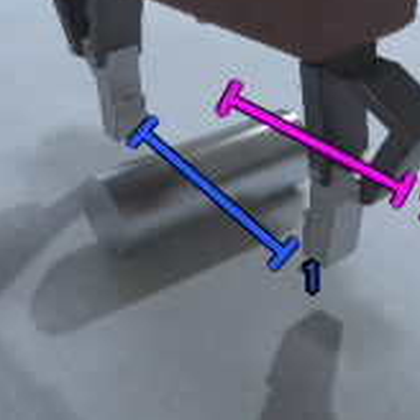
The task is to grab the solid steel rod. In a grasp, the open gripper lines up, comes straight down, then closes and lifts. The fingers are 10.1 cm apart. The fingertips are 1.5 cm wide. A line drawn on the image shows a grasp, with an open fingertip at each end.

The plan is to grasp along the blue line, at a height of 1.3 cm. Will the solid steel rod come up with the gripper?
Yes
